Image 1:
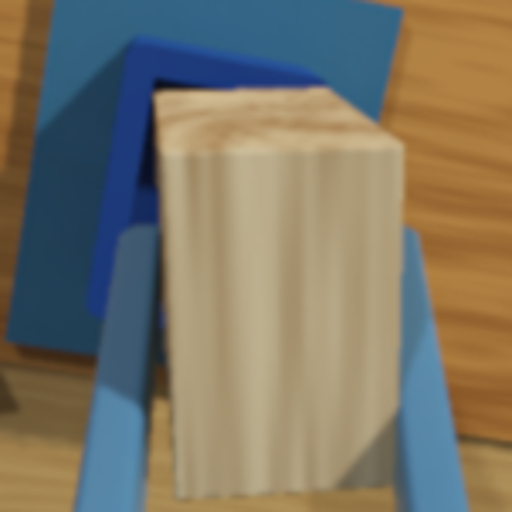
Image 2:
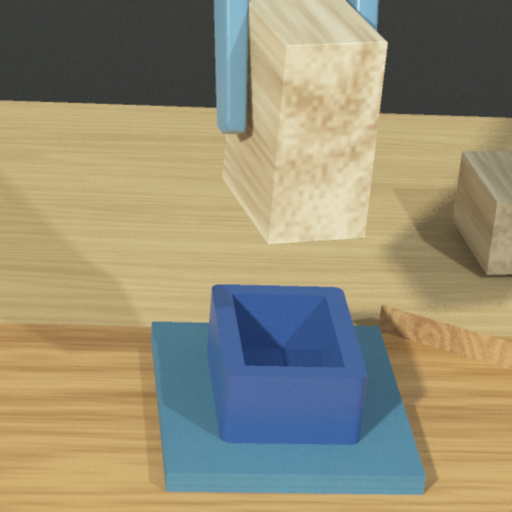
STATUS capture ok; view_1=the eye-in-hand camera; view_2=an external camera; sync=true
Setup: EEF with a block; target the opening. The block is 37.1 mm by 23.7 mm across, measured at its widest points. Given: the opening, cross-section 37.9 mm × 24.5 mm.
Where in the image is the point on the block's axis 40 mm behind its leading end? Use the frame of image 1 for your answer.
(276, 304)

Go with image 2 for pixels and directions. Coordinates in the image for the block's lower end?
(291, 208)

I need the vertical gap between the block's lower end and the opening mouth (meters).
0.0358 m

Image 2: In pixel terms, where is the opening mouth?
(286, 329)

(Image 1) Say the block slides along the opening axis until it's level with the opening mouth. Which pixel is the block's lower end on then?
(224, 174)

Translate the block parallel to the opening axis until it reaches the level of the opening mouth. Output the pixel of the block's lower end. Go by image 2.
(279, 338)

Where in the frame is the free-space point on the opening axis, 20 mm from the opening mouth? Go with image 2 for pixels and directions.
(293, 258)

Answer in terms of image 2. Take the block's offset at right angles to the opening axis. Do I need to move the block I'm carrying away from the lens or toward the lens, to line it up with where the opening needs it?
I need to move it away from the lens.

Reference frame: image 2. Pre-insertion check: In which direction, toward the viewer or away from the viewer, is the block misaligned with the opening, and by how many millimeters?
Toward the viewer, 5.3 mm

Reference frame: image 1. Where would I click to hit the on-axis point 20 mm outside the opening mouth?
(213, 227)

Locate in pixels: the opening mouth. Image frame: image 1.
(206, 200)

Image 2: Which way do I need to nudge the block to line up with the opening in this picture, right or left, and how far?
Right, 1.6 mm

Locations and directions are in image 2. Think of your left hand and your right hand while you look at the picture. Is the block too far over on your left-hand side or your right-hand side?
It's too far over on the left-hand side.

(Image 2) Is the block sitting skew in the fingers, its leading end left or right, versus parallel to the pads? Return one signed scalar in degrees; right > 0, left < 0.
6

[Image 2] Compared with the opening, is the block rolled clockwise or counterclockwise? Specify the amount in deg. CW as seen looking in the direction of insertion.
counterclockwise, 12 deg

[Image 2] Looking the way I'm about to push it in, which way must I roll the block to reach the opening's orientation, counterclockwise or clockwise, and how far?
Clockwise, 12°.

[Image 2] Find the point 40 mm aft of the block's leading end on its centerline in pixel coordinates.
(306, 50)

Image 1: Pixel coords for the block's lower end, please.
(243, 222)

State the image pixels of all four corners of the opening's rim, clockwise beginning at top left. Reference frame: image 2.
(231, 293), (325, 295), (345, 367), (244, 365)

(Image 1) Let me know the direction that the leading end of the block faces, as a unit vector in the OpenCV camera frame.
[-0.12, -0.29, 0.95]

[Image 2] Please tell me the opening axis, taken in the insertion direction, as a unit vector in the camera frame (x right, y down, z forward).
[-0.07, 0.88, 0.48]
